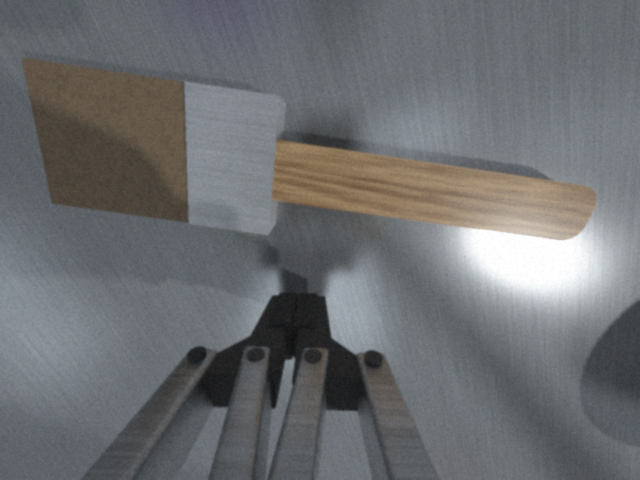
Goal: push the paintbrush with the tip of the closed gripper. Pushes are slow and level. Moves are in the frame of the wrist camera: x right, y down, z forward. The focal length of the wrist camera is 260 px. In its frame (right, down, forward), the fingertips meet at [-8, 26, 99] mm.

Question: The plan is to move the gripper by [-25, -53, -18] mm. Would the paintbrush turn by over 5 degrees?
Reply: Yes.
